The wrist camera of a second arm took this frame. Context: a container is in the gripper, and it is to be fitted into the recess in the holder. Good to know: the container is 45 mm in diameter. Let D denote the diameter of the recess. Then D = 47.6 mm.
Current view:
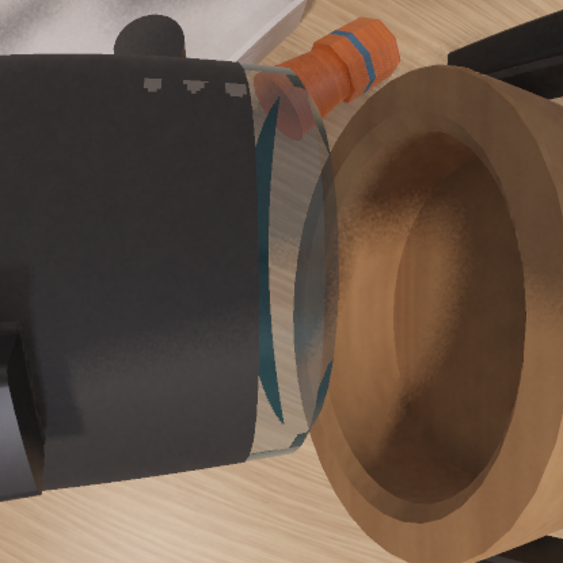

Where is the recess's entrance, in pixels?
(379, 316)

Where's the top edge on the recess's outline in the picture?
(390, 131)

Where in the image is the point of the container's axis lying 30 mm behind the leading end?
(27, 272)

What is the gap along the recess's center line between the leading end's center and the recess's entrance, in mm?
12.6 mm

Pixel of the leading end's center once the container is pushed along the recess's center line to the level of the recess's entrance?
(367, 266)

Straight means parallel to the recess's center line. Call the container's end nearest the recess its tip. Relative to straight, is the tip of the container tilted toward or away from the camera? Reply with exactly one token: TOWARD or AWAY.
TOWARD

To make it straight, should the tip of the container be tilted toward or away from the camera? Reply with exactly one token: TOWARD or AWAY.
AWAY

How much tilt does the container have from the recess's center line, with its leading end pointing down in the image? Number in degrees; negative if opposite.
-4

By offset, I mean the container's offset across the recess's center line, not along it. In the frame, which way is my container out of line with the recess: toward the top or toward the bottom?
top

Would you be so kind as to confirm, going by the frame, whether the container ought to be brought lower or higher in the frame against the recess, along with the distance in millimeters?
Lower, 6.3 mm

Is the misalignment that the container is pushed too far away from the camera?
Yes

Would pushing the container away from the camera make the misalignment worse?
Yes
